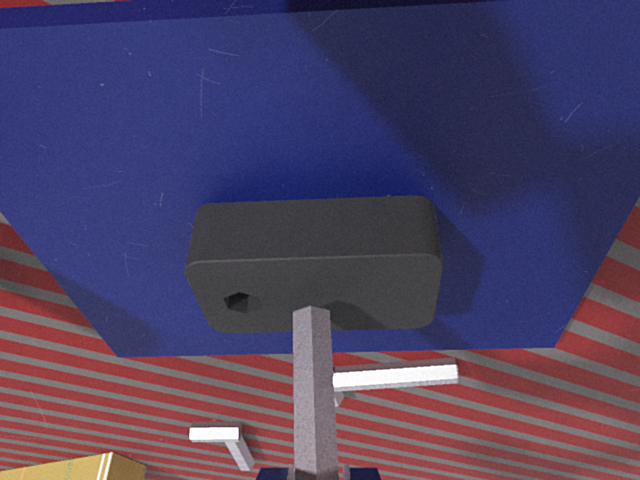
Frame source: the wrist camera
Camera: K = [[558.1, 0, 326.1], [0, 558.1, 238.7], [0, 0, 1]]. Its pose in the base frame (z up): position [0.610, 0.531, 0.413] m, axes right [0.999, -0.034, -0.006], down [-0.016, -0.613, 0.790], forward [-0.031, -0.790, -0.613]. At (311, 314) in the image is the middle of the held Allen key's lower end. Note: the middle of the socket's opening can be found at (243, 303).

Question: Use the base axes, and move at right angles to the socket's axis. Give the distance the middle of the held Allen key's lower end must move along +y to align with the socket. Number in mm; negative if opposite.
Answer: -4.6

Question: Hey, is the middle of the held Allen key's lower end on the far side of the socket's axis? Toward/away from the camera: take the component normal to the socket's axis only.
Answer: no

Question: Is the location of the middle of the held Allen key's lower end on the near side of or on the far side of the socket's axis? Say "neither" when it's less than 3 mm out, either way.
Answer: near side

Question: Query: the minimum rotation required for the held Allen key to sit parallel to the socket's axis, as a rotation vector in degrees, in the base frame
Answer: [-2, -3, 0]

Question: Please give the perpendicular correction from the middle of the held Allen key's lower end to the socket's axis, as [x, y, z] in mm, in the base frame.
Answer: [-16.6, -4.6, 0.0]

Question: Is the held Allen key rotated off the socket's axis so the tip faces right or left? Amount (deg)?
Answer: 3 degrees left

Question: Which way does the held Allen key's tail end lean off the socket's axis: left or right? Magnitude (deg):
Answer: 3 degrees right

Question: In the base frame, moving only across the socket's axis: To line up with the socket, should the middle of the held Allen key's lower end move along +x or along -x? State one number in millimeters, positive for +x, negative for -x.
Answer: -16.6

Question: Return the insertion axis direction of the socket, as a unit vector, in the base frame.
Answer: [0.00, 0.00, -1.00]

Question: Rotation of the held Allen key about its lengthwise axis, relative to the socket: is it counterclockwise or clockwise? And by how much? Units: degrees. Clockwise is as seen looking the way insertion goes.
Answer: 3 degrees clockwise

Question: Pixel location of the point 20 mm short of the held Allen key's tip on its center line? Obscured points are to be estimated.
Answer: (314, 401)

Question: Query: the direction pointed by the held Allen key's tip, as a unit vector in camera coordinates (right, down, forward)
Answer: [-0.04, -0.80, 0.59]

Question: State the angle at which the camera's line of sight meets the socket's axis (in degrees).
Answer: 59

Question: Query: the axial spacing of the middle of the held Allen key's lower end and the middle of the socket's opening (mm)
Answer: 5.8

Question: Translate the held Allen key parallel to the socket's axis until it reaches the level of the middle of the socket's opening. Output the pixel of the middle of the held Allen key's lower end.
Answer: (312, 291)
